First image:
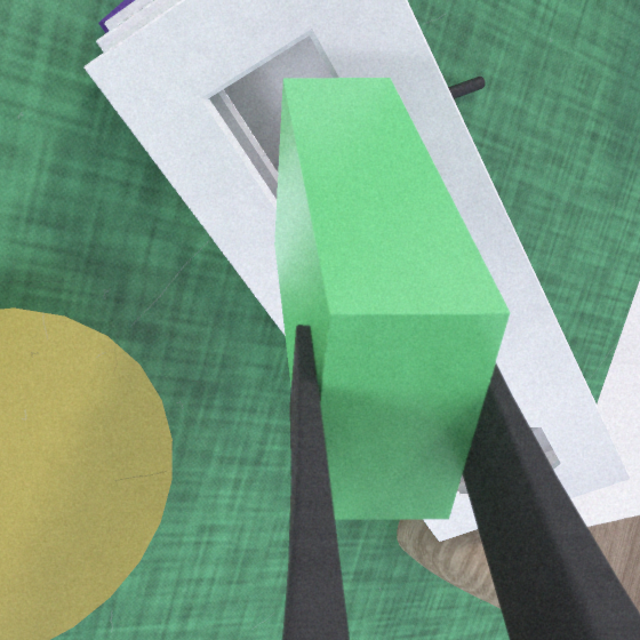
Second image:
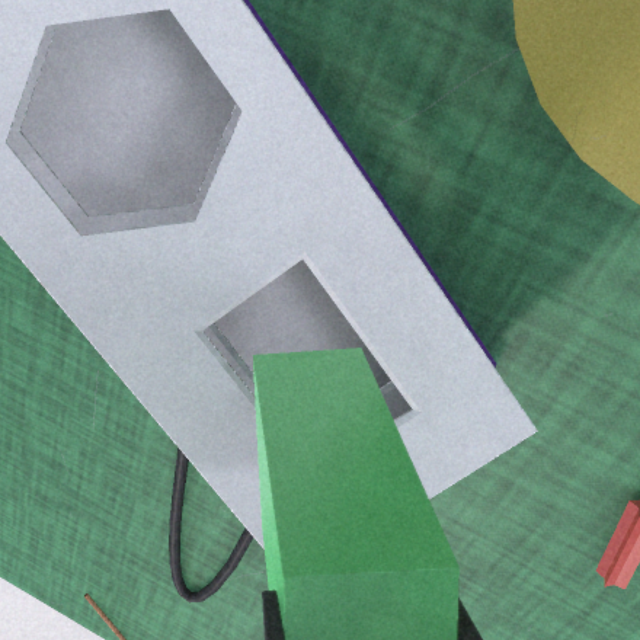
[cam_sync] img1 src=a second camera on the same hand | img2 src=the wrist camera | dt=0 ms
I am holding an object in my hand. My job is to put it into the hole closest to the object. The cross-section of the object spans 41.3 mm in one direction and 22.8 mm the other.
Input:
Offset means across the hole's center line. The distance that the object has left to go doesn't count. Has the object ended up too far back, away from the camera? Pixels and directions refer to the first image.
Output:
No
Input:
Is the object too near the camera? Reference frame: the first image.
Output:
Yes
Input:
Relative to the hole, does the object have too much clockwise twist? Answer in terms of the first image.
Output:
Yes.
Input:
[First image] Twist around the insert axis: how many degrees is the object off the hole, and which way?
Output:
32.7°, clockwise
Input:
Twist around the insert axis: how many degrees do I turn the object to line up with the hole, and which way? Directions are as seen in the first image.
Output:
32.7°, counterclockwise
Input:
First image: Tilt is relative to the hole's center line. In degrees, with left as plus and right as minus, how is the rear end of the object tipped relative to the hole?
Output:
-1.5°
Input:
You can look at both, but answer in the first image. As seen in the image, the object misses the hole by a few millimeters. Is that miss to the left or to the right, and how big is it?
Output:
To the right, 4.7 mm
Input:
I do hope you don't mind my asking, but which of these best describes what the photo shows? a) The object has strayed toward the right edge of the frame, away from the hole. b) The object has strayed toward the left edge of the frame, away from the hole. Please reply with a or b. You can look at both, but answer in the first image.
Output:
a
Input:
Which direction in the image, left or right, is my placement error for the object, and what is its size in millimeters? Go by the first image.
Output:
Right, 4.7 mm
